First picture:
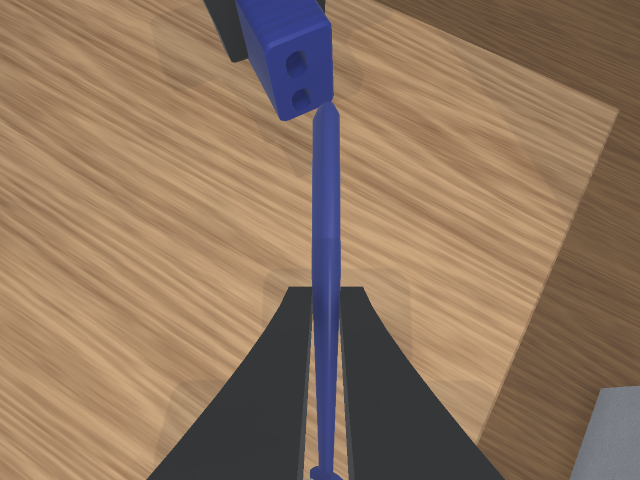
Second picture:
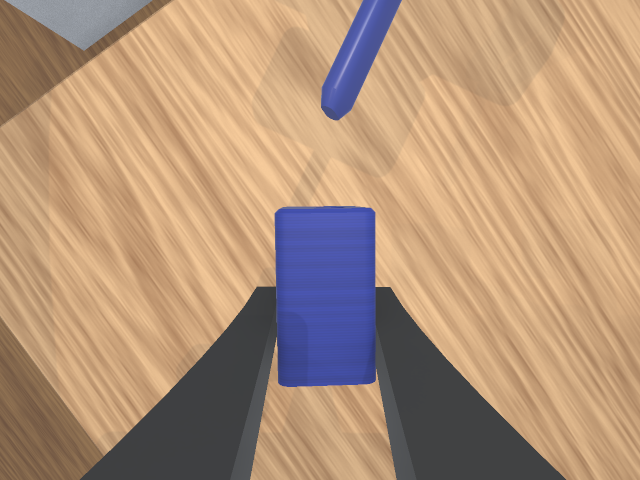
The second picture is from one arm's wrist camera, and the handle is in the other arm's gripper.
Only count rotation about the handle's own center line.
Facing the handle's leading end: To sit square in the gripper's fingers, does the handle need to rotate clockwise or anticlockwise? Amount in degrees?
30 deg clockwise

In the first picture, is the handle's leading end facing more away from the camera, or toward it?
away

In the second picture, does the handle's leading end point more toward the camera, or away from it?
toward

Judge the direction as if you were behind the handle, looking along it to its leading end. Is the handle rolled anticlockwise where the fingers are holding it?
no
